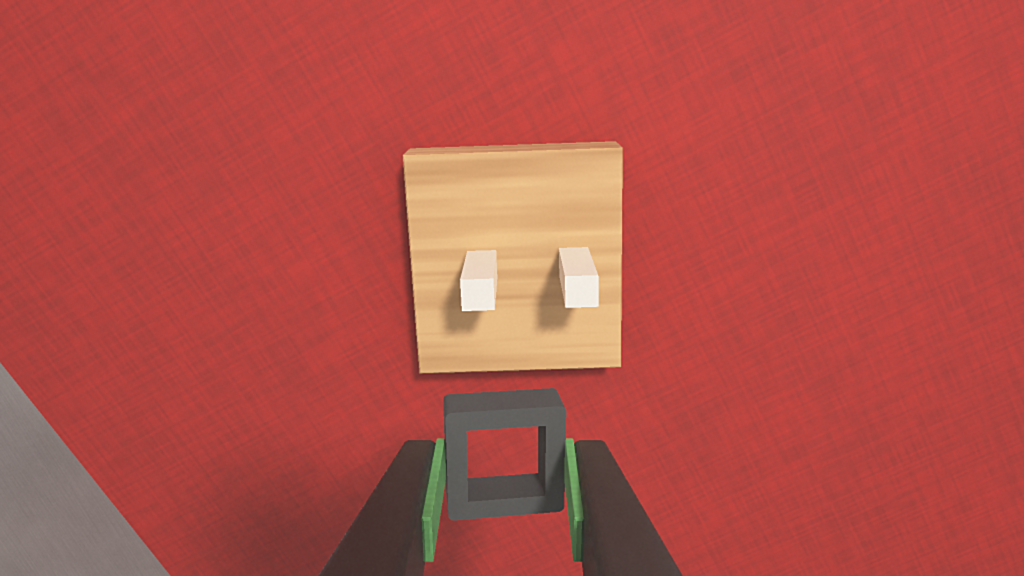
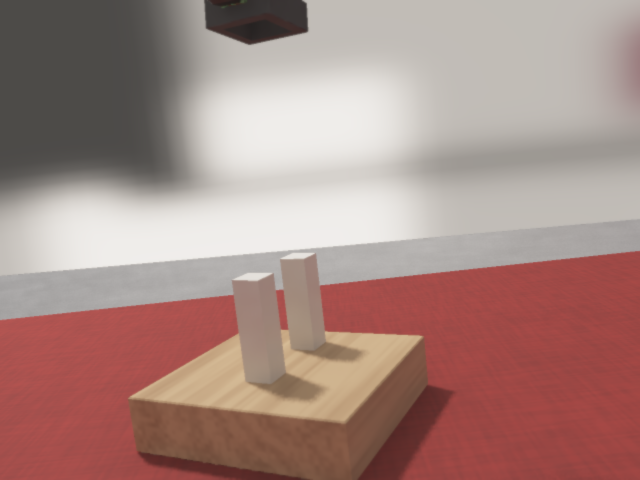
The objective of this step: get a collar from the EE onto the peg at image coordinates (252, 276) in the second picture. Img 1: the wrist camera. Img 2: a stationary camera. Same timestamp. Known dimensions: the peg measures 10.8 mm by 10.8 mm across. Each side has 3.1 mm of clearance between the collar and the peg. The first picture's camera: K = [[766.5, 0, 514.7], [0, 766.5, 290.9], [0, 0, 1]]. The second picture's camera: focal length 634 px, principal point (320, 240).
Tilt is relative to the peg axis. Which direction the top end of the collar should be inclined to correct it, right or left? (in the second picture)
It should be inclined to the left.
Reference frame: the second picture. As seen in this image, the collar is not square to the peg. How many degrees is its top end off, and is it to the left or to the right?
4 degrees, to the right
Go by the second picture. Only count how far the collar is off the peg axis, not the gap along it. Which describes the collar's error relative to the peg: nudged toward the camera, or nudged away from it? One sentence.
It's nudged away from the camera.
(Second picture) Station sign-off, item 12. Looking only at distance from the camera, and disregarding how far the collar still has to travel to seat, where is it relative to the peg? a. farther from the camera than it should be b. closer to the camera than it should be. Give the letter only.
a
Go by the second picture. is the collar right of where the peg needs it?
yes
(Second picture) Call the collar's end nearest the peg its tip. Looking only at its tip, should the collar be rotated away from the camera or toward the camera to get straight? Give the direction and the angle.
Away from the camera, 7°
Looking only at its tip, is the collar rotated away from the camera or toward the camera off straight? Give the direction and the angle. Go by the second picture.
Toward the camera, 7°
